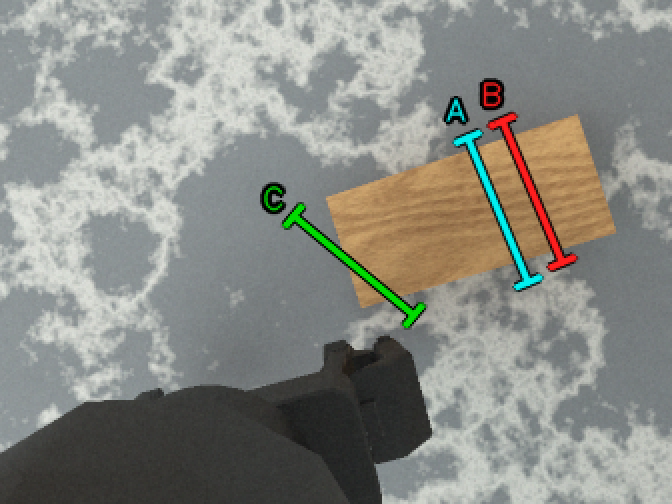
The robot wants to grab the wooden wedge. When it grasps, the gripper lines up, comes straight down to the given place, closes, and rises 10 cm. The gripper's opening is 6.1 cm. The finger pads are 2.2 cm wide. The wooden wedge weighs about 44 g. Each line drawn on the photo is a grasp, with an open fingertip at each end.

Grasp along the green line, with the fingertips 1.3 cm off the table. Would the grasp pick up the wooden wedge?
No.
